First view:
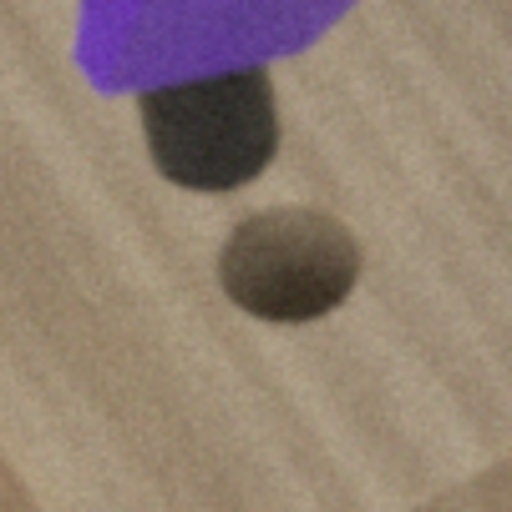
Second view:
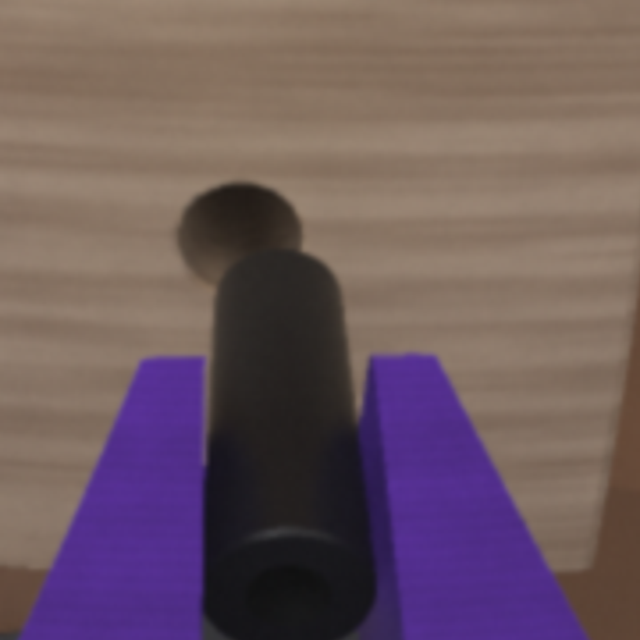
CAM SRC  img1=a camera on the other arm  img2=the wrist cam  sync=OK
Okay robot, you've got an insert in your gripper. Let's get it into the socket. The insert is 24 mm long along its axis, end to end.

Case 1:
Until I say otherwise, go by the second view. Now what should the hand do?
Shift the insert 1.9 mm to the left and 1.8 mm away from the viewer. Then push it straight in.
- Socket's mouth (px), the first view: (289, 260)
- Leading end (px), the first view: (213, 137)
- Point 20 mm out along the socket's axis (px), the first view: (245, 48)
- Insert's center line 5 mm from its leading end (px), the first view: (202, 83)
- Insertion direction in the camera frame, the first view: [-0.06, 0.52, 0.85]
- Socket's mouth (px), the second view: (240, 240)
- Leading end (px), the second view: (278, 303)
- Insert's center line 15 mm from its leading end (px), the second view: (284, 464)
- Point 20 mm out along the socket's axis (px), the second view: (243, 422)
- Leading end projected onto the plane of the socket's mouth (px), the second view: (272, 212)
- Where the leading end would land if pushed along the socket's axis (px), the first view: (239, 252)

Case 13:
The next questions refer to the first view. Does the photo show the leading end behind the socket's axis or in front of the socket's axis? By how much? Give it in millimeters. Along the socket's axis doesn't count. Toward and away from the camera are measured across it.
1.1 mm behind

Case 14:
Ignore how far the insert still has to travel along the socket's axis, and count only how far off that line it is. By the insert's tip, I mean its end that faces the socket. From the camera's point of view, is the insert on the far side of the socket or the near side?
The far side
